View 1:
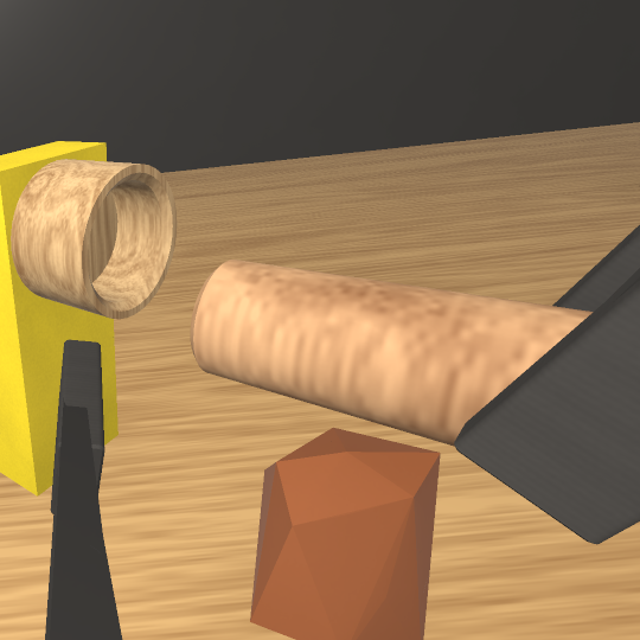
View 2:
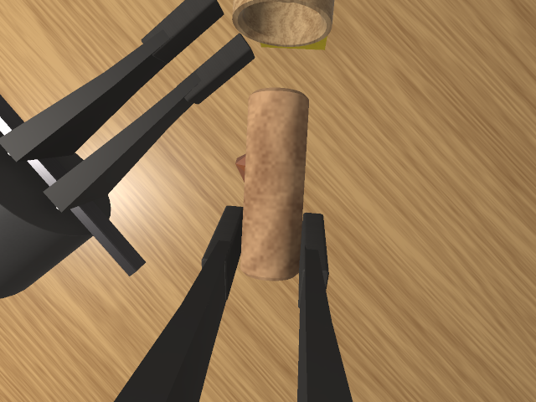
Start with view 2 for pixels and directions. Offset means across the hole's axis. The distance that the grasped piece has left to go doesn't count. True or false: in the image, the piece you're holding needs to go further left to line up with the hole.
True
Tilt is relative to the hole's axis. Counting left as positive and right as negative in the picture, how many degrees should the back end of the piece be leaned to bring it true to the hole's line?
2°
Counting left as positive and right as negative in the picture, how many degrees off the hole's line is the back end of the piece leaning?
-2°
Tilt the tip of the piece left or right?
Right
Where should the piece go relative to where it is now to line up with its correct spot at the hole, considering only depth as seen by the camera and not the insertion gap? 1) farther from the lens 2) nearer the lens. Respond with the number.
2
